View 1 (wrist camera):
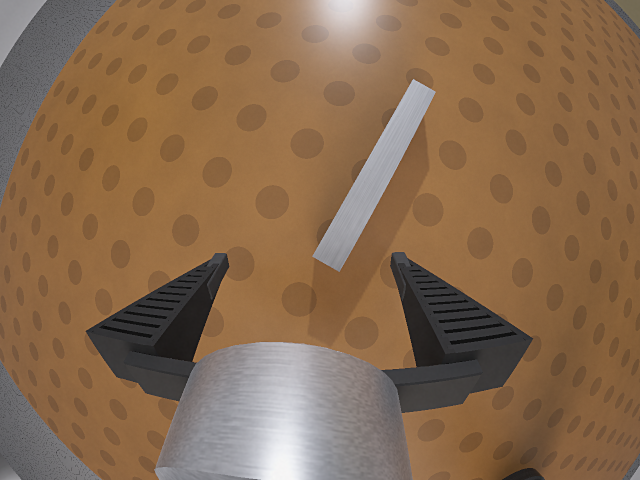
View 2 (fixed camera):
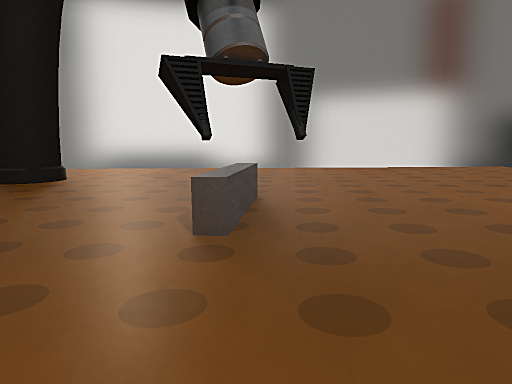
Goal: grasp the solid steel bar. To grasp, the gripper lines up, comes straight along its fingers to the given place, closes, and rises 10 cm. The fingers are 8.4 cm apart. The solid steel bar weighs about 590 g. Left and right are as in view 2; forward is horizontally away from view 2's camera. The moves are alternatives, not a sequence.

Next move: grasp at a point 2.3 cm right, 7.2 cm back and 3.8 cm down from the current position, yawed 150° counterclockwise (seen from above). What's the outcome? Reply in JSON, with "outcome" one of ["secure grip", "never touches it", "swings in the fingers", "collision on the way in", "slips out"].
{"outcome": "collision on the way in"}

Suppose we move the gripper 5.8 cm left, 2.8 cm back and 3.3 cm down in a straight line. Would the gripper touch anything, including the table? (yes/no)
yes

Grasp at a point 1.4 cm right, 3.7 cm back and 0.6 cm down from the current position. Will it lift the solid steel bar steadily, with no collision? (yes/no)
no

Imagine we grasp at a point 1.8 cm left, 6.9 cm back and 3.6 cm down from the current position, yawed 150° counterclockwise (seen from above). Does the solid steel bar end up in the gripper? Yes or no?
Yes

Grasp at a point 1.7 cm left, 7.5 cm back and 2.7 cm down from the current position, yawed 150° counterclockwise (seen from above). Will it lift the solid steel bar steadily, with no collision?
Yes

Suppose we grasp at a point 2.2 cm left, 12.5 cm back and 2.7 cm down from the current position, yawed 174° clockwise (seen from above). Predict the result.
It swings in the fingers, since they grip too far from its center of mass.
